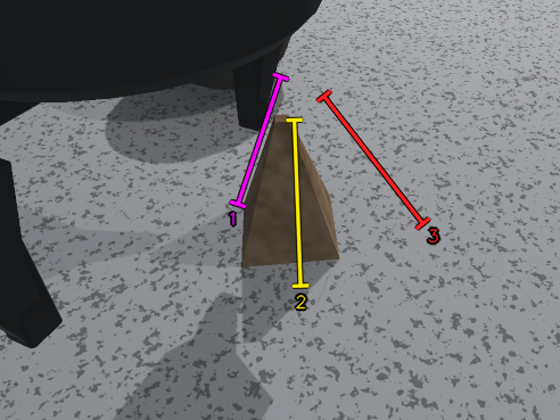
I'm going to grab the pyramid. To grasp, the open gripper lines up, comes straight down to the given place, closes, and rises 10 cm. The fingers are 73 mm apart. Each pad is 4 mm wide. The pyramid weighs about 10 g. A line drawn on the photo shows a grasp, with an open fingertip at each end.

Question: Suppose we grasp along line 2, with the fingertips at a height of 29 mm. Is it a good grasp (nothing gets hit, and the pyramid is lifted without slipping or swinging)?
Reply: Yes.
